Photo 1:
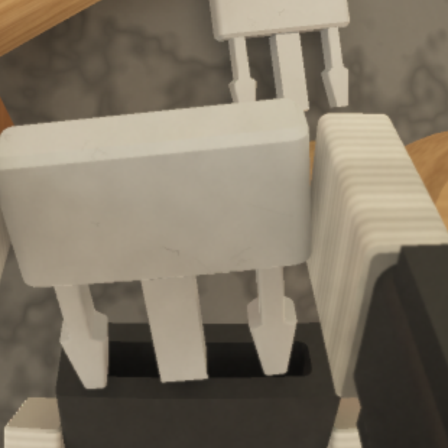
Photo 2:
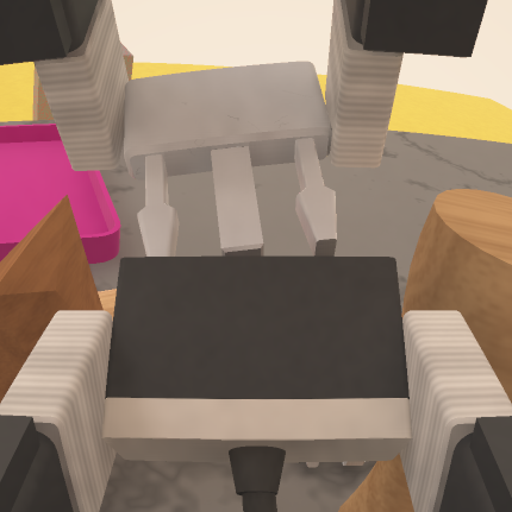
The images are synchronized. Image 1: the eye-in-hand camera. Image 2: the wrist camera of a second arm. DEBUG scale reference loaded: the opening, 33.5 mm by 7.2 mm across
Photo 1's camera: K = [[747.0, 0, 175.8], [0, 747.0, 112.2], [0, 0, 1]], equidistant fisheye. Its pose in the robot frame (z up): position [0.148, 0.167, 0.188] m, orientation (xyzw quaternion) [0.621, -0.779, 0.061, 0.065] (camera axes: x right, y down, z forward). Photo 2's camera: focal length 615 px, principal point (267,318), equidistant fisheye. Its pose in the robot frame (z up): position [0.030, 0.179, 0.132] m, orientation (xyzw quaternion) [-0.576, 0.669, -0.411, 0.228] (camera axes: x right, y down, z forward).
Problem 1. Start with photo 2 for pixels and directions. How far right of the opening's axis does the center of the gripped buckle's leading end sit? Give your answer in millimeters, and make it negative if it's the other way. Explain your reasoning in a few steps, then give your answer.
Leading end at (243,258), opening at (258,280)
Gap along the axis ≈ 2.1 mm
Pushed straight in, it lands at (243,270)
Its miss has a component of 15.3 px left
Scale that way ≈ 6.45 px/mm
Offset = 15.3 / 6.45 = 2.4 mm
Final answer: -2.4
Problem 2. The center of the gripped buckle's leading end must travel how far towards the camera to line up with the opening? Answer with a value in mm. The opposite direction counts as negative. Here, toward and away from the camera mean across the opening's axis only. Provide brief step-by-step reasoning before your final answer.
Photo 2: leading end at (243,258), opening at (258,280)
Photo 1: leading end at (184,367), opening at (199,359)
Let g be the gap along the axis, d the offset away from photo 2's camera, and s the offset to the right in photo 2
s ≈ -2.4 mm
In photo 2 it looks 3.4 mm out along the axis: 0.88 g - 0.47 d - 0.01 s = 3.4
In photo 1 it looks -1.2 mm out along the axis: 0.66 g + 0.75 d + 0.07 s = -1.2
Solving: g = 2.1 mm, d = -3.2 mm
Final answer: -3.2
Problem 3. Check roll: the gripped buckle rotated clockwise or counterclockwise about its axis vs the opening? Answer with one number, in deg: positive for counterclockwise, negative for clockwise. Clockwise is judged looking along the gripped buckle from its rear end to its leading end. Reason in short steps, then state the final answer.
Across its leading end, its midline runs from (150,269) to (335,248)
Matched to the opening, that would run from (150,269) to (335,248)
So it's rolled about 0°
Final answer: 0
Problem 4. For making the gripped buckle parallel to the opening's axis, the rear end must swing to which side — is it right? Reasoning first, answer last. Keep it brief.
Leading end at (243,258)
30 mm back along its center line: (225,119)
If it were straight, that would be at (246,116)
The difference has a component of 21.8 px left
At about 5.53 px/mm, that's 21.8 / 5.53 = 3.9 mm
Its rear end leans asin(3.9 / 30) = 7° that way, so its leading end points right
Final answer: Yes
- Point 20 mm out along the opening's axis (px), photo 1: (204,259)
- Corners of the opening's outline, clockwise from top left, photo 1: (88,340), (307,341), (313,375), (84,375)
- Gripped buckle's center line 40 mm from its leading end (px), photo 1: (144,129)
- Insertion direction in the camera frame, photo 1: [-0.01, 0.87, 0.50]
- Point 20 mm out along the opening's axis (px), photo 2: (259,179)
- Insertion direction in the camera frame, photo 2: [0.00, 0.91, -0.42]
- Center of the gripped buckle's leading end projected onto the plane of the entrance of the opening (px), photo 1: (184,376)
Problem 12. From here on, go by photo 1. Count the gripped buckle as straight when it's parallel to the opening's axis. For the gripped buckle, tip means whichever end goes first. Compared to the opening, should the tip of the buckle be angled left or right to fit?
Left.
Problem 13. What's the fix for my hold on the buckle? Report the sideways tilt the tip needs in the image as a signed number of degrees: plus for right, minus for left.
-8°
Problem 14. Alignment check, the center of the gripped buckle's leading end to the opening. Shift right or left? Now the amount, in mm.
Right, 2.1 mm
